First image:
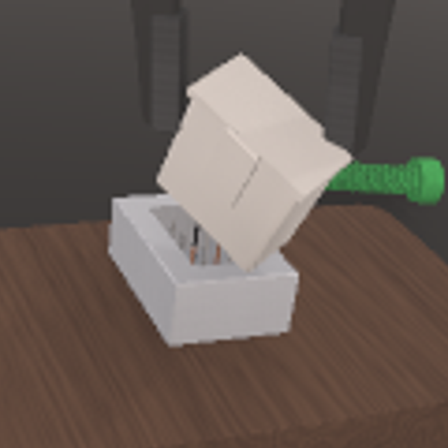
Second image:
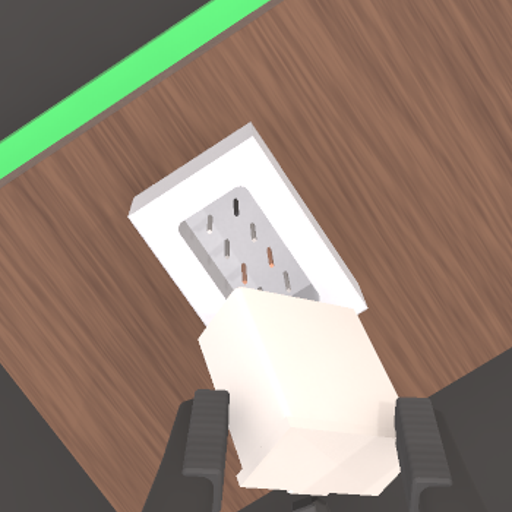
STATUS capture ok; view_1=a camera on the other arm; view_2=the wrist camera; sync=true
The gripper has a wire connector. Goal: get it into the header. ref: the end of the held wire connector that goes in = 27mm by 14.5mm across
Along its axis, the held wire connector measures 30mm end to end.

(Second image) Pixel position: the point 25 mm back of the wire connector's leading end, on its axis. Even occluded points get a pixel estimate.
(326, 439)

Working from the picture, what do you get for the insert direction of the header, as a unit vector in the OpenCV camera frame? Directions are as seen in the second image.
[-0.03, -0.25, 0.97]

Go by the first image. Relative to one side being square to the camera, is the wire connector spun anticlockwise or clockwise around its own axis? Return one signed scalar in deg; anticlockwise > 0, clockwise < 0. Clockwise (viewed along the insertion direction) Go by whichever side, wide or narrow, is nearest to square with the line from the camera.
-18.5

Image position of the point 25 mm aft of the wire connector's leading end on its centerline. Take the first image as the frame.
(263, 137)

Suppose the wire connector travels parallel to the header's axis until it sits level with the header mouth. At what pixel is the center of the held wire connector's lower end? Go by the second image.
(274, 303)

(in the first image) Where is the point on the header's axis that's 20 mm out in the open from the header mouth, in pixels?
(212, 146)

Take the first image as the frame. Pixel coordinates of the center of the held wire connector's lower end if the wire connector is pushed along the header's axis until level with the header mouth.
(217, 253)

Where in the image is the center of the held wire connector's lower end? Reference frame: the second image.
(277, 324)

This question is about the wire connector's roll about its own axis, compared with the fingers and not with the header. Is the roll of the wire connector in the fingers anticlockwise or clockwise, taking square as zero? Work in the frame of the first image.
clockwise

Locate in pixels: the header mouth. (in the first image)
(202, 232)

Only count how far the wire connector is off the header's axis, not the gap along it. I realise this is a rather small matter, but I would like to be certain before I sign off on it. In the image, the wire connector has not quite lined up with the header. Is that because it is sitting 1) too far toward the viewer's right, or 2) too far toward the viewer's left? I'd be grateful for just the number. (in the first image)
1

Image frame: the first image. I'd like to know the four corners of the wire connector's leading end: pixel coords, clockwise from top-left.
(153, 180), (200, 147), (292, 237), (247, 275)

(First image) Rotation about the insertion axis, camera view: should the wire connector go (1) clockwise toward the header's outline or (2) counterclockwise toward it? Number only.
1

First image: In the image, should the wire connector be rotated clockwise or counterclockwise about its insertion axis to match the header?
clockwise

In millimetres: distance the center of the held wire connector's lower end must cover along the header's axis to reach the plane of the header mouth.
10.2 mm

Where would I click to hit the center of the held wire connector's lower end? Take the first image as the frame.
(223, 209)

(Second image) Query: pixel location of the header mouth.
(249, 264)

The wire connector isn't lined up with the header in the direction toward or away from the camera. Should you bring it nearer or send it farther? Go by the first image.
Farther

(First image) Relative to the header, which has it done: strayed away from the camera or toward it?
toward

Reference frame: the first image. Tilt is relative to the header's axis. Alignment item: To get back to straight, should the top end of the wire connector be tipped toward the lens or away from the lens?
The top end should be tipped 29.8° away from the lens.

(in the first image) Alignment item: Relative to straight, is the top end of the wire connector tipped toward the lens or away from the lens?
The top end is tipped 29.8° toward the lens.

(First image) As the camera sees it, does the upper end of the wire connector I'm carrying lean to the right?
Yes

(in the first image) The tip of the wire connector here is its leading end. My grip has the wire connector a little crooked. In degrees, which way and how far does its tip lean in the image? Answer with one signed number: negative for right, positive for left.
12.6°

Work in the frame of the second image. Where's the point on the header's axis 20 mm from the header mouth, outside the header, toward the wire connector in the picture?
(253, 302)

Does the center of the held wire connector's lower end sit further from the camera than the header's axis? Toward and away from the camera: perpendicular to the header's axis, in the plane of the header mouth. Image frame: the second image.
yes
